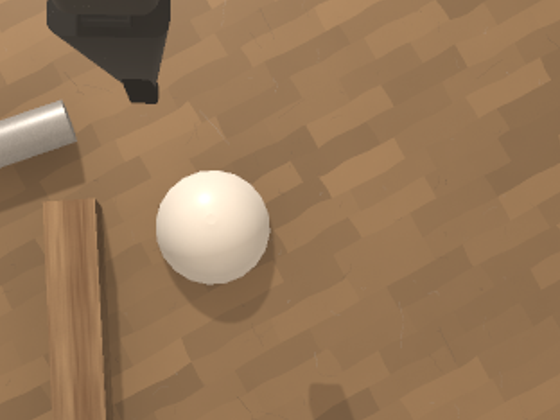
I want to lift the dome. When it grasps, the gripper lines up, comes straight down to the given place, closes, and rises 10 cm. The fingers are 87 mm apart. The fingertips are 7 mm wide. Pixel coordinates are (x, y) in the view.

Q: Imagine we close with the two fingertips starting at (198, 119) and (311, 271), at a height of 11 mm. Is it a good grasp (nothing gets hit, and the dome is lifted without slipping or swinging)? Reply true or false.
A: false
